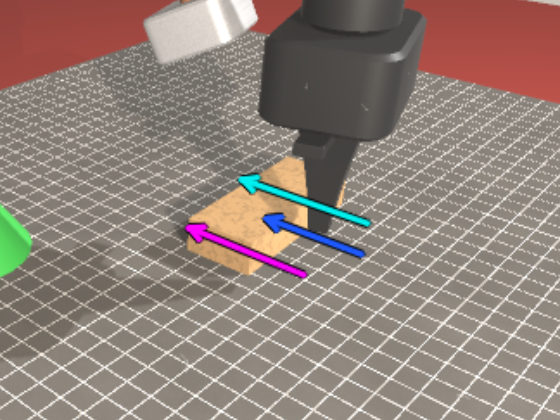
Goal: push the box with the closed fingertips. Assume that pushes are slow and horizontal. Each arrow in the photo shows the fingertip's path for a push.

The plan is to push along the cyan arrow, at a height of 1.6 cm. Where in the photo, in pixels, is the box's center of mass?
[269, 210]

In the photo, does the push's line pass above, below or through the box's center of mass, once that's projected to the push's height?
Above it

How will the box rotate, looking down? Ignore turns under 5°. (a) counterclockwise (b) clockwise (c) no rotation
a
